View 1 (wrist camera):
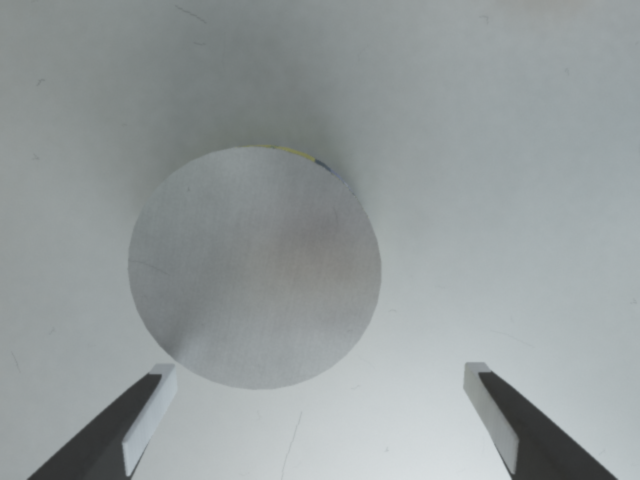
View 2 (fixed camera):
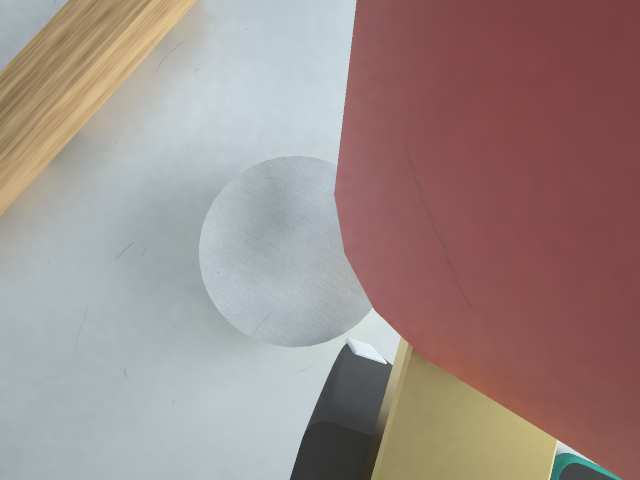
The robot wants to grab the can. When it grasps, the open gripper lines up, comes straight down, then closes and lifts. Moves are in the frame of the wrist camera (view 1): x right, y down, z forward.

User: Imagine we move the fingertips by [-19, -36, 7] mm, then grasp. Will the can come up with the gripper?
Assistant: Yes.

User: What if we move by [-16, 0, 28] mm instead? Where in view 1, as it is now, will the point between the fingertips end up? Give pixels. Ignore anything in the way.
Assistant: [282, 355]

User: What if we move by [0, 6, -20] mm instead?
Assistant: [320, 414]

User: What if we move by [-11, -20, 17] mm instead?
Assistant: [292, 313]

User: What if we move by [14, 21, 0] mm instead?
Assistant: [358, 435]
